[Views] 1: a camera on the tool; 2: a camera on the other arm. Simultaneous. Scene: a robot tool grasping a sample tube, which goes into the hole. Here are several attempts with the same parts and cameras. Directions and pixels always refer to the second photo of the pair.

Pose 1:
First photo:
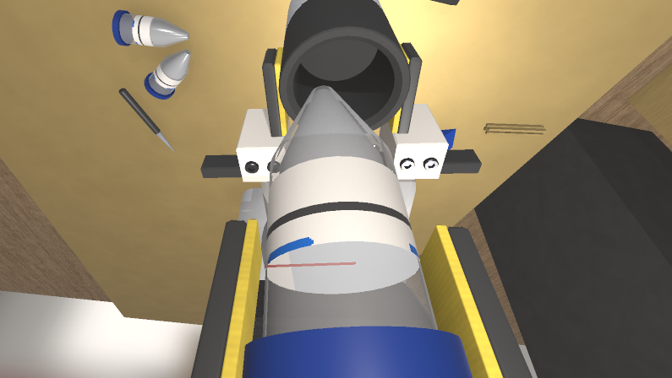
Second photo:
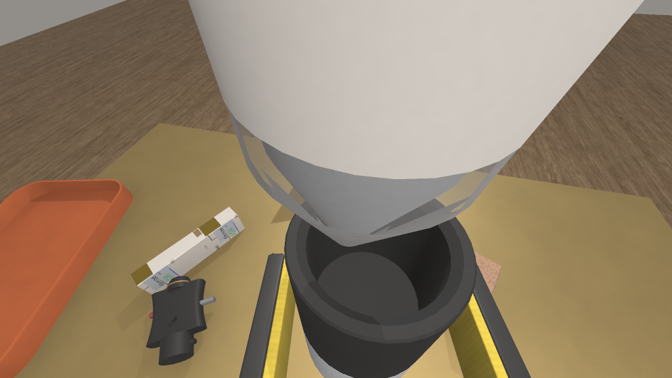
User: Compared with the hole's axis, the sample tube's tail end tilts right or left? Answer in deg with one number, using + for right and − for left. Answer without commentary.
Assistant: +4
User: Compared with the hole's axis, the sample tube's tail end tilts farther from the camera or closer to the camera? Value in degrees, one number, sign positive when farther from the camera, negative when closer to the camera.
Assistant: -8
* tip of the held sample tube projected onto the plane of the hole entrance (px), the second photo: (347, 236)

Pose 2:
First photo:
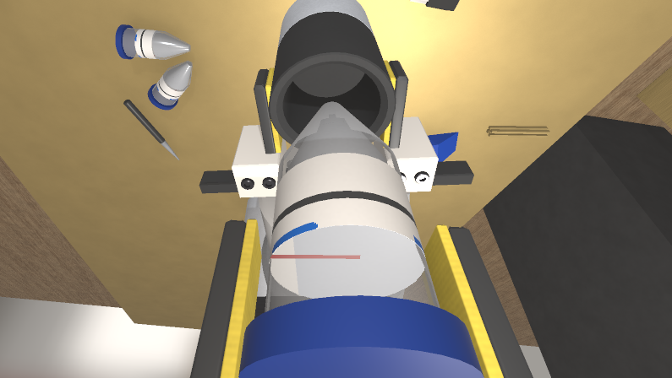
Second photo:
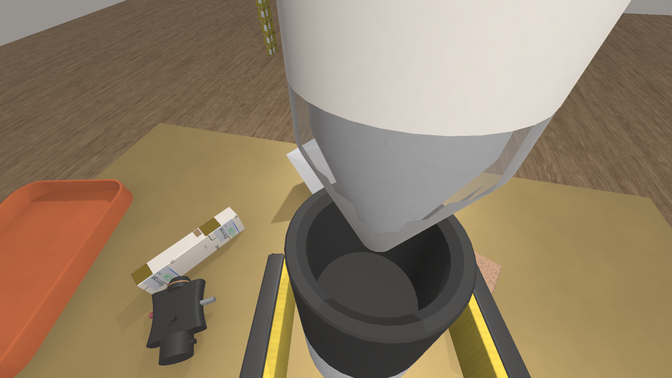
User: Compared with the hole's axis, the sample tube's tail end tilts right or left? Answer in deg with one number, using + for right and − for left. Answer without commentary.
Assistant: 0
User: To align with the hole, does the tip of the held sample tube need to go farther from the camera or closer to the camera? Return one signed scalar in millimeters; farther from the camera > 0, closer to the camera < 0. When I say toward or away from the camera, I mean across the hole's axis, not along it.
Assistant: 0
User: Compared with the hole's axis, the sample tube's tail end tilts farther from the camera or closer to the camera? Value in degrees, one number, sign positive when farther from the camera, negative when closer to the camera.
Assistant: 0
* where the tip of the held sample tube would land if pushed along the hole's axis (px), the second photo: (377, 237)

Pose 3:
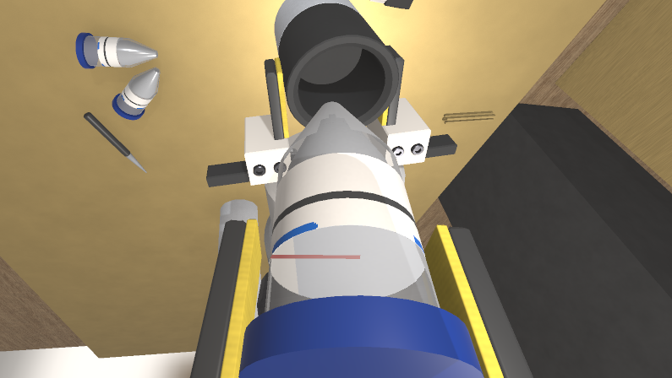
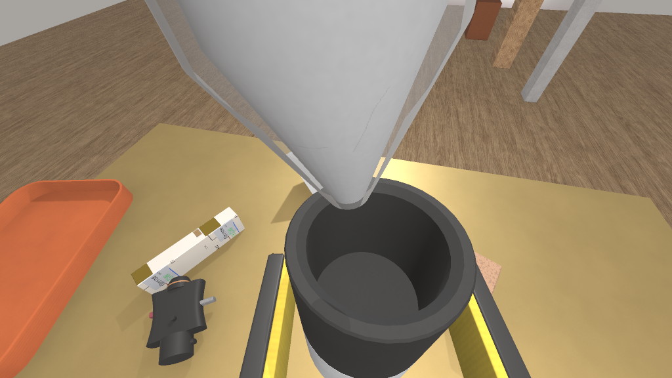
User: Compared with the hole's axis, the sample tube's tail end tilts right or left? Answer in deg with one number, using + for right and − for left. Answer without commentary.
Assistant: -9
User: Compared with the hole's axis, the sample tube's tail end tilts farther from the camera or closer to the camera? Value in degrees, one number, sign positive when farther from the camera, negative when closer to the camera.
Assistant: -2
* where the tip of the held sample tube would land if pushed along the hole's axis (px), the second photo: (346, 233)
